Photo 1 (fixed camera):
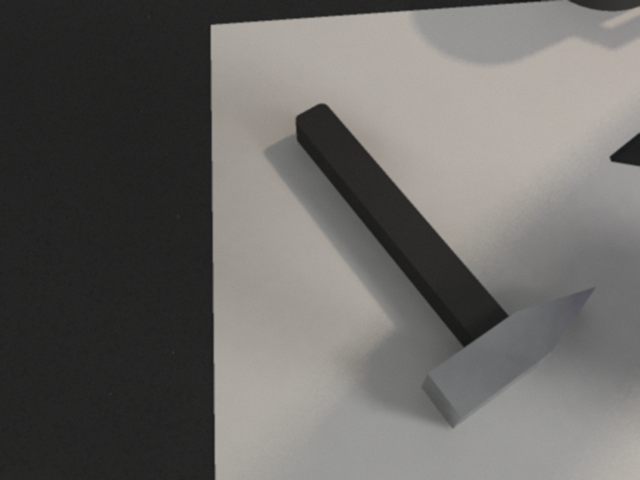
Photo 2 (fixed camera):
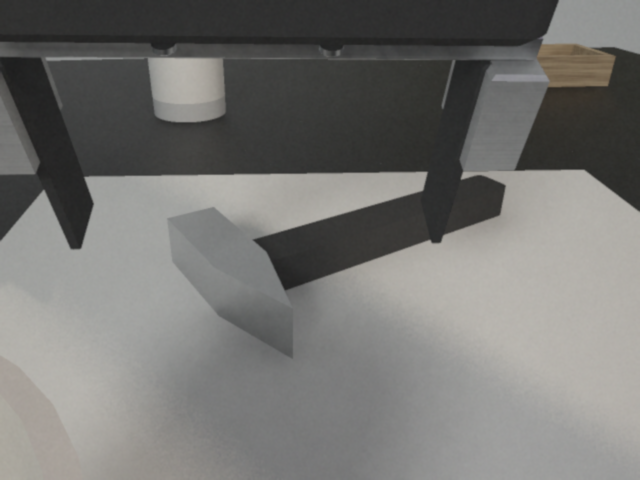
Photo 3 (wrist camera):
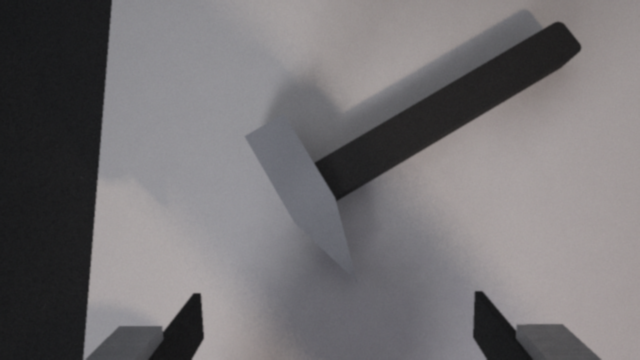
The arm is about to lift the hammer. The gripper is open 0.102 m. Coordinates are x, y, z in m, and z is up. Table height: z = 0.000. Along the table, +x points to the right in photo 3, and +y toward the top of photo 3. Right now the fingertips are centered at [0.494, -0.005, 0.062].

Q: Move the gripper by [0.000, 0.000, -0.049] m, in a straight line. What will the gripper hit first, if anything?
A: Nothing

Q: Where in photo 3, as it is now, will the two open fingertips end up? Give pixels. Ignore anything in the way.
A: [233, 303] and [440, 301]

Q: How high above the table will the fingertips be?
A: 0.014 m
